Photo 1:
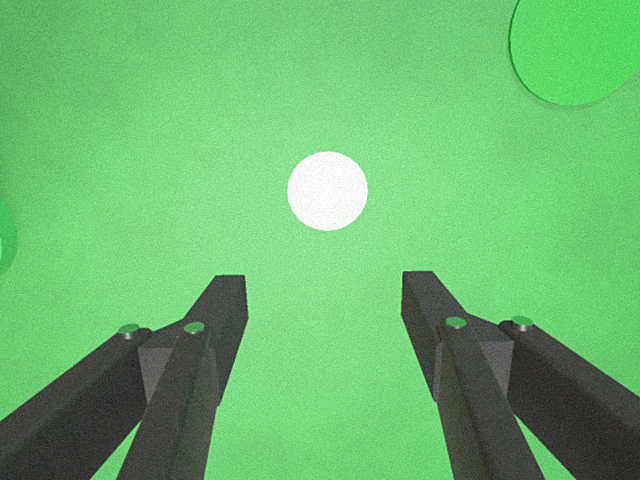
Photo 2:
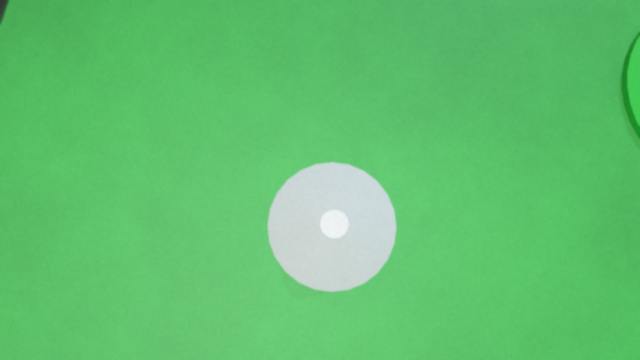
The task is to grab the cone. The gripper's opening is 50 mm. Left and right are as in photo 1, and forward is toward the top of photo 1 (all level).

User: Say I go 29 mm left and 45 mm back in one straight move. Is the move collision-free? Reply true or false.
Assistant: true
